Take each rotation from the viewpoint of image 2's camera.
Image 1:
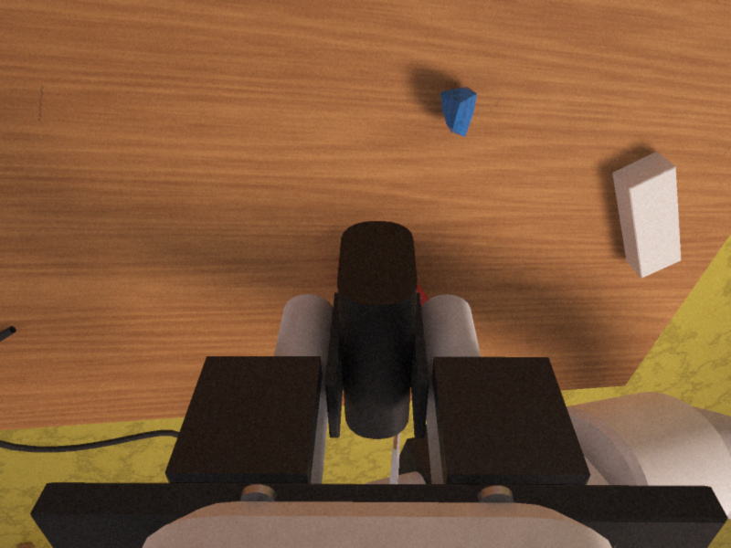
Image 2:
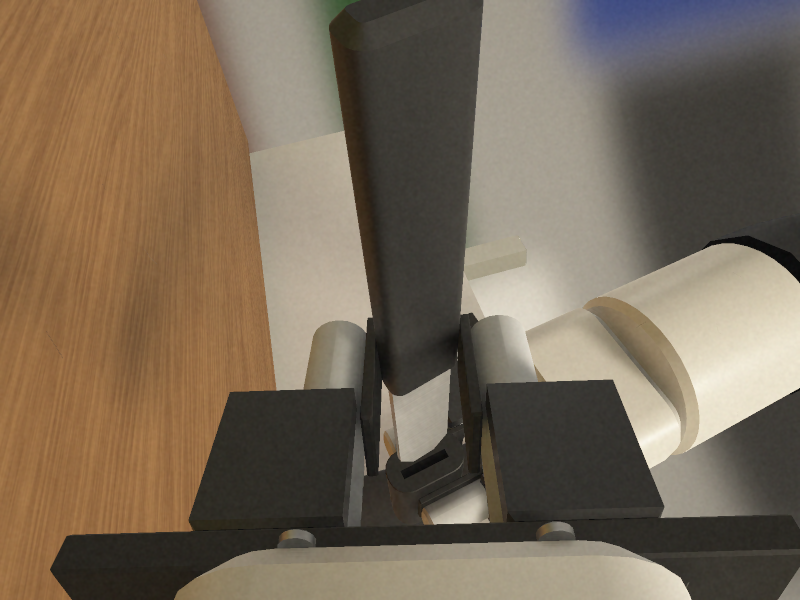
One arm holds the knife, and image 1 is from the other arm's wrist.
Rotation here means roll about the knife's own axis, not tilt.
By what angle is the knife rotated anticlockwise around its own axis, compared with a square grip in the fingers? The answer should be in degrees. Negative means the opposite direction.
31

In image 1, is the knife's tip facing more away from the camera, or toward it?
toward
